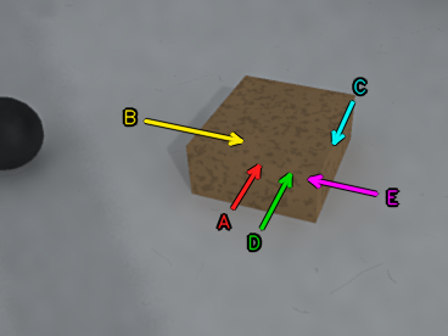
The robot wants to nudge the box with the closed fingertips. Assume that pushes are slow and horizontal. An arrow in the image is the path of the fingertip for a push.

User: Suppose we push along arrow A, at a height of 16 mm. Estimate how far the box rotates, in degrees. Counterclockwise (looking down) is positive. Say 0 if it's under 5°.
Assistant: 0
